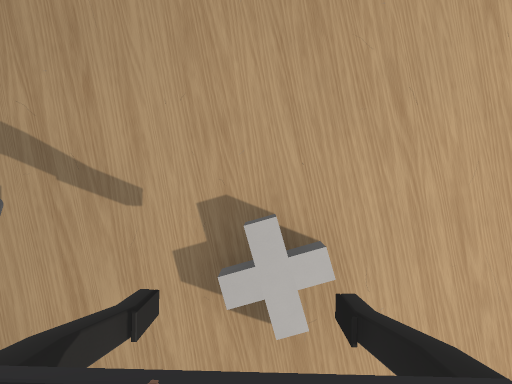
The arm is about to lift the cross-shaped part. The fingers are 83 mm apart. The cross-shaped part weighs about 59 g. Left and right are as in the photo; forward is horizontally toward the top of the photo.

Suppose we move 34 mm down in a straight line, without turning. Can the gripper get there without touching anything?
Yes.
